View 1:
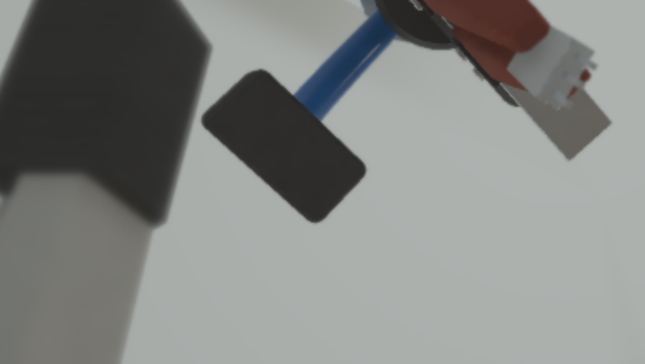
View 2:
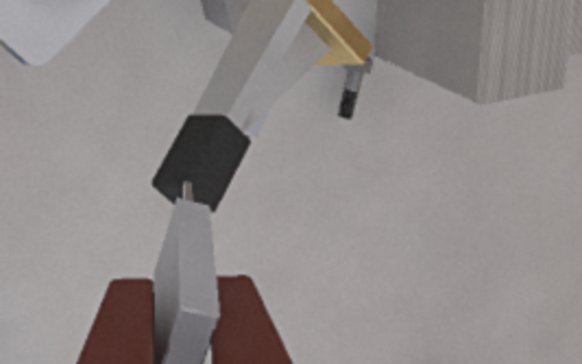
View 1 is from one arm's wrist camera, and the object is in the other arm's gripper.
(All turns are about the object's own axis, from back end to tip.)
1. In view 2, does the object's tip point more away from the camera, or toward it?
Away
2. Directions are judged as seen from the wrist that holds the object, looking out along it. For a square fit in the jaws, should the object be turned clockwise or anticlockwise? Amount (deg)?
Anticlockwise, 17°
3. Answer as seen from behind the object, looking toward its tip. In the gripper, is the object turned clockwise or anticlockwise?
Clockwise
